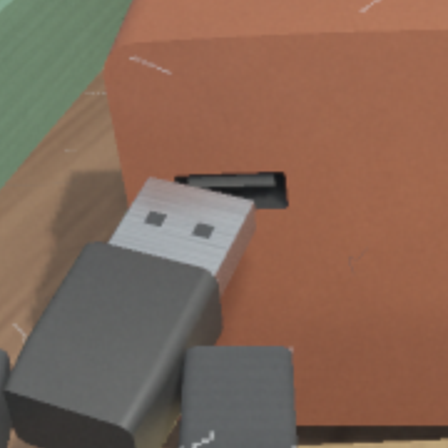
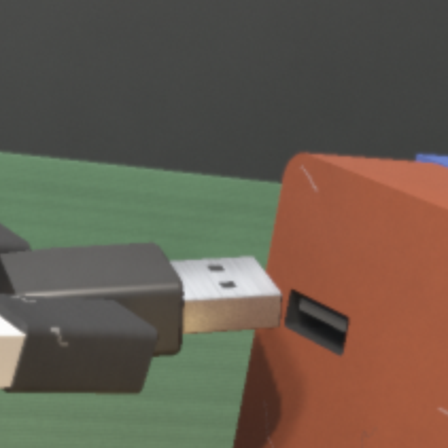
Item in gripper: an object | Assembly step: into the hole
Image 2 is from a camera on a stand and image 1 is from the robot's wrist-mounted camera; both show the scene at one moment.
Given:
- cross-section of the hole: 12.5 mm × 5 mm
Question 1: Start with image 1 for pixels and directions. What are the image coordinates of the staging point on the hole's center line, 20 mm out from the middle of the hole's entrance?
(208, 305)

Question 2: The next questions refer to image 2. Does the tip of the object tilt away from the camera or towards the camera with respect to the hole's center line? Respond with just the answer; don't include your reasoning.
towards

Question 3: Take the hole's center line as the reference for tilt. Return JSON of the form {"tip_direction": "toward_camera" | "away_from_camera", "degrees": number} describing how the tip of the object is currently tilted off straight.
{"tip_direction": "toward_camera", "degrees": 19}

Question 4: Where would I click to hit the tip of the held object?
(267, 291)

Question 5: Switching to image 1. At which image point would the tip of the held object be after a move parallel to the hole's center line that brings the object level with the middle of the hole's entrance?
(210, 168)

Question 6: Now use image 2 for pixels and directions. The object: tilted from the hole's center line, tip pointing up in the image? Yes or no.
yes

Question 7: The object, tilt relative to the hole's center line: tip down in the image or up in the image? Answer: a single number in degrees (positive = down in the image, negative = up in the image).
-4

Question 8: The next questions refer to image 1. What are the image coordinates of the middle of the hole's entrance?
(231, 192)

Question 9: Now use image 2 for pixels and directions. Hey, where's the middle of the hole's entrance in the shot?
(316, 322)

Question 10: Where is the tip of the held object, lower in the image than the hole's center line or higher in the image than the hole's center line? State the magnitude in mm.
higher, 3.6 mm

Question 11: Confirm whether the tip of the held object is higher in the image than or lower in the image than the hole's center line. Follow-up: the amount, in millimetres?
higher, 3.6 mm

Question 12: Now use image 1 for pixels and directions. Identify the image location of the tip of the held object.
(202, 202)

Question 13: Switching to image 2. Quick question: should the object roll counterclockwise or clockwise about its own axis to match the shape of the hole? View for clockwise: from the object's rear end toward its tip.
counterclockwise

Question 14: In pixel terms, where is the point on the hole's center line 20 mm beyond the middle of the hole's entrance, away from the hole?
(176, 320)

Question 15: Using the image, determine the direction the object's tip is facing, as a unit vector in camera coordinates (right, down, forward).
[0.95, -0.04, 0.30]

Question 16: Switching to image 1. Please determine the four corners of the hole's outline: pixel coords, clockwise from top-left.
(173, 175), (285, 171), (288, 208), (179, 212)

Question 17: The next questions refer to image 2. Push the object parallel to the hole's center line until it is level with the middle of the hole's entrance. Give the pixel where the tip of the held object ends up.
(311, 292)

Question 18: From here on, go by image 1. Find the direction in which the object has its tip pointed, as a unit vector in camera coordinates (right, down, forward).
[0.37, -0.77, 0.53]

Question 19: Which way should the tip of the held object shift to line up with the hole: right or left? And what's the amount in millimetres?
right, 2.8 mm

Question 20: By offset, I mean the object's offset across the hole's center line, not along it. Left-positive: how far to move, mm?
-2.8 mm

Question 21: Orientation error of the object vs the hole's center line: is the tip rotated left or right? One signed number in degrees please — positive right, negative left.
13

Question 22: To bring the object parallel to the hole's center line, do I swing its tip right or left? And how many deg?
left, 13 deg
